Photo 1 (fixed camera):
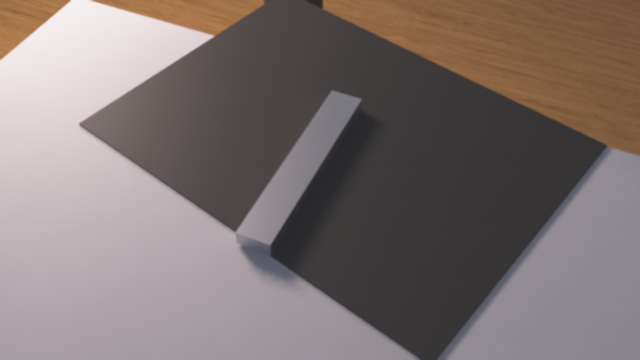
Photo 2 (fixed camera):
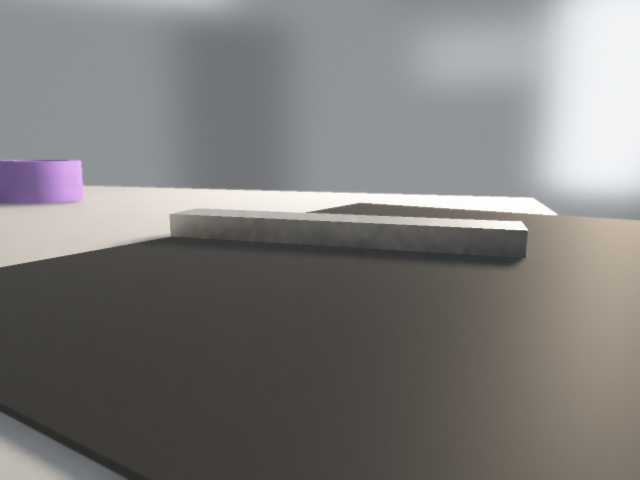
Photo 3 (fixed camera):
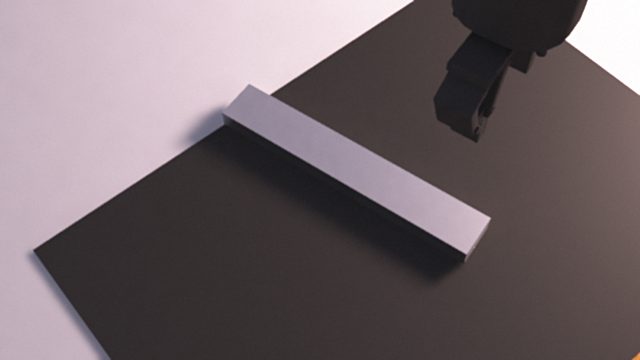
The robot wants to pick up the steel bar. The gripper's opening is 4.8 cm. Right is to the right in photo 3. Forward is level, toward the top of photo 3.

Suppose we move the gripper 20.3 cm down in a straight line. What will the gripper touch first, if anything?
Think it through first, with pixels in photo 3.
Path of the gripper's tip: [492, 96] to [448, 257]
Height above the table: 20.4 cm to 0.2 cm
After 18.9 cm, a finger hits the steel bar at [458, 220].
Answer: The steel bar
